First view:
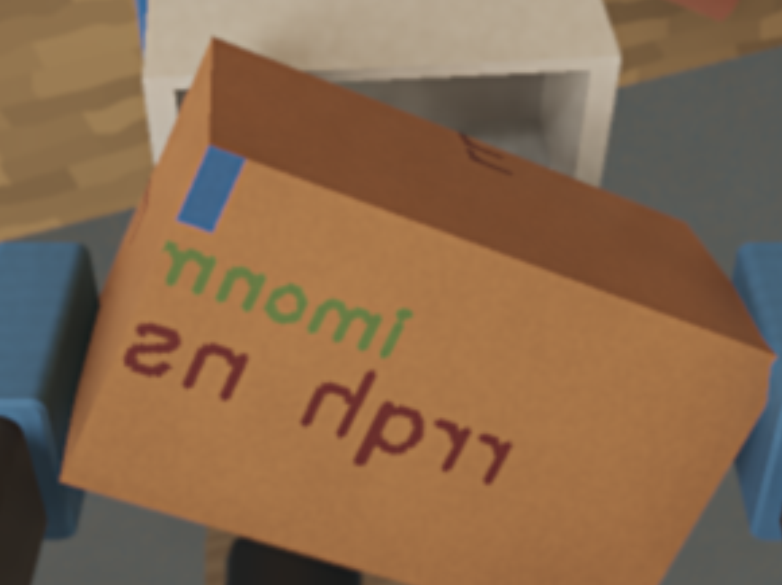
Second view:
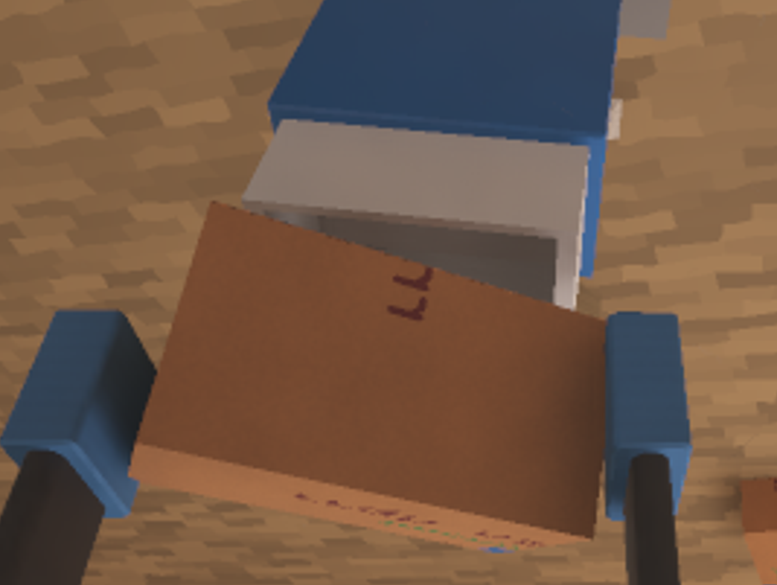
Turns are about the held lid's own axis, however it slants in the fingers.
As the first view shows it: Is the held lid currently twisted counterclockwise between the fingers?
No
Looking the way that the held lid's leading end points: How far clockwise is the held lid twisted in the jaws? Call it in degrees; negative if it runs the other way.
25
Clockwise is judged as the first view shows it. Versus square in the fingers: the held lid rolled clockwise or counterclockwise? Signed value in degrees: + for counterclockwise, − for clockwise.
-25
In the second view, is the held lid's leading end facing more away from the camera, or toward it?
Away
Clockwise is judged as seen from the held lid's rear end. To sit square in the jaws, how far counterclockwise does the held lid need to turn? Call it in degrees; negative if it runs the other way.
25
